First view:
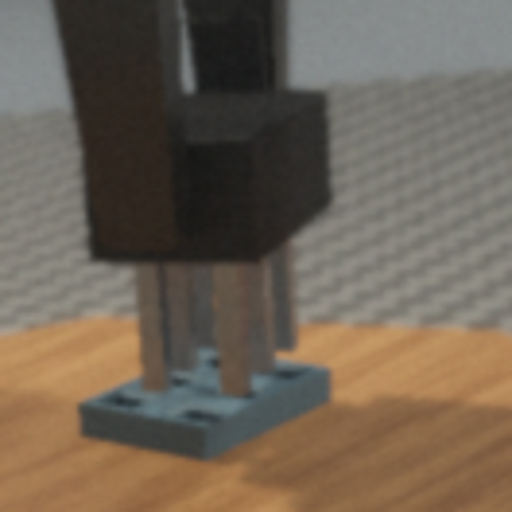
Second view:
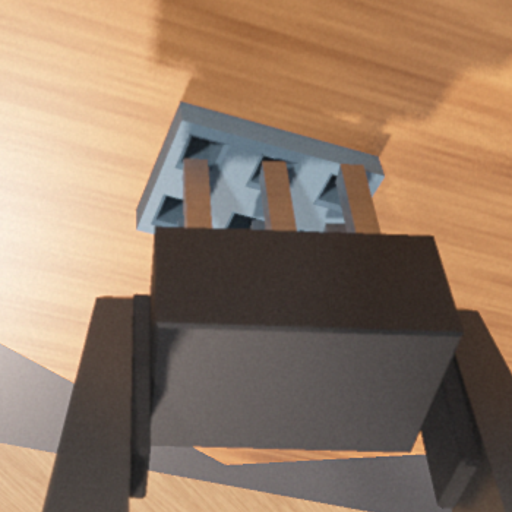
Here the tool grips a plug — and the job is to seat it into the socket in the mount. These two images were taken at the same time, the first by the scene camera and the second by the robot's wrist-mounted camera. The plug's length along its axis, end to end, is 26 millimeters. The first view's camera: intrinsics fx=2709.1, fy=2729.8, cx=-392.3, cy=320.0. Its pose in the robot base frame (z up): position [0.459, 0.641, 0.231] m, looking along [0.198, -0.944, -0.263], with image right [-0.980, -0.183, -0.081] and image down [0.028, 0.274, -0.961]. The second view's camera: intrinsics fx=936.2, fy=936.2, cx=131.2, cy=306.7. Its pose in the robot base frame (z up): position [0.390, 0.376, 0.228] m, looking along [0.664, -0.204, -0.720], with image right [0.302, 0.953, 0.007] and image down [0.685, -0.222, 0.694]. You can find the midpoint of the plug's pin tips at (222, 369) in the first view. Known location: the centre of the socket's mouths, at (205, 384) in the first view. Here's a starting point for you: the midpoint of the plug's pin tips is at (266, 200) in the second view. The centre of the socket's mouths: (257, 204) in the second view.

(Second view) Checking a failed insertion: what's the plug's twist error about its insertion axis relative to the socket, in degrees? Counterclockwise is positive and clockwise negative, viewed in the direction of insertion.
16°

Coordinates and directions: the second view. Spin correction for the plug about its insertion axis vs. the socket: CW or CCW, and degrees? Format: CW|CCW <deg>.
CW 16

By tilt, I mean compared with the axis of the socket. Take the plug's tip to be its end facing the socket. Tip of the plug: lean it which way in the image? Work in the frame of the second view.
Left

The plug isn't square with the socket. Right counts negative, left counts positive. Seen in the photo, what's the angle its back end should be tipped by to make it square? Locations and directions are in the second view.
-2°

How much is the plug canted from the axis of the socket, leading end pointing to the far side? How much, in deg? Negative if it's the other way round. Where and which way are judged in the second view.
-2

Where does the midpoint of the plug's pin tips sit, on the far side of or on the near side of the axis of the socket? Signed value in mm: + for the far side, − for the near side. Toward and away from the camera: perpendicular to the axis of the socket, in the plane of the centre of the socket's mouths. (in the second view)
-2

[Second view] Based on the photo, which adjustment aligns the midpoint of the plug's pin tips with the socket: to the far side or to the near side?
far side
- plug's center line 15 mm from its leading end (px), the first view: (213, 223)
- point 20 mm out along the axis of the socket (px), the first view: (201, 192)
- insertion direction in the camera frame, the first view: [0.08, 0.96, 0.26]
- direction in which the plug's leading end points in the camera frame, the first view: [0.11, 0.97, 0.23]
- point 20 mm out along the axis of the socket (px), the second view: (280, 335)
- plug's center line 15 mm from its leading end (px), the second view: (280, 303)
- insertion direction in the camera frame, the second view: [-0.01, -0.69, 0.72]
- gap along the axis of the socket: 2 mm
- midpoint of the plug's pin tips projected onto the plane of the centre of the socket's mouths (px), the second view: (264, 189)
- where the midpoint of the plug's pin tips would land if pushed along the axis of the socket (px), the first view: (222, 387)
